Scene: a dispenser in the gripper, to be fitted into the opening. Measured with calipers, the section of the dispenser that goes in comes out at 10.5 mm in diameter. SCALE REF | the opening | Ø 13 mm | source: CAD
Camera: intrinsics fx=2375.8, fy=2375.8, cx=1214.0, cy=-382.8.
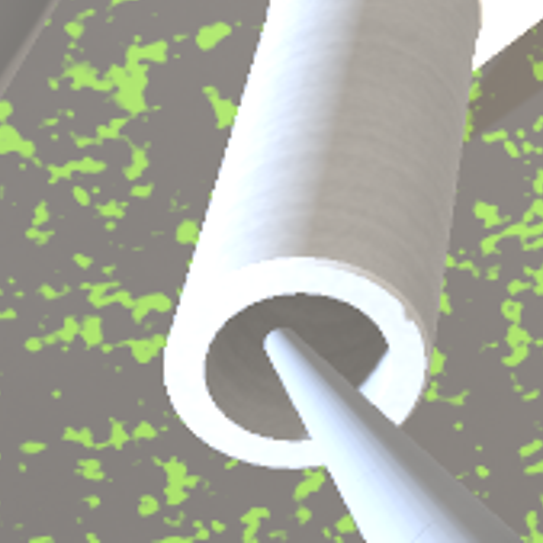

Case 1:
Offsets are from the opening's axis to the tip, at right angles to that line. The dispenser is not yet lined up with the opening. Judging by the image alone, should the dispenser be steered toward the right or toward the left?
Toward the right
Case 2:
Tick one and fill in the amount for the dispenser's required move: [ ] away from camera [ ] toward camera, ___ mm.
Away from camera, 5.2 mm
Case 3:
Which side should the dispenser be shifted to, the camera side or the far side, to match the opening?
The far side, 5.2 mm.
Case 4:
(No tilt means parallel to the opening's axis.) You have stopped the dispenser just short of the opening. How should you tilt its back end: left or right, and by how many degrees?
Left, 26°
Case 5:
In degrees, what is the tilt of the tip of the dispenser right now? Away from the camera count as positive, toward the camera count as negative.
+11°
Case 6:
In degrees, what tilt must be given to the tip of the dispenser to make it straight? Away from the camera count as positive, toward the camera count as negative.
-11°
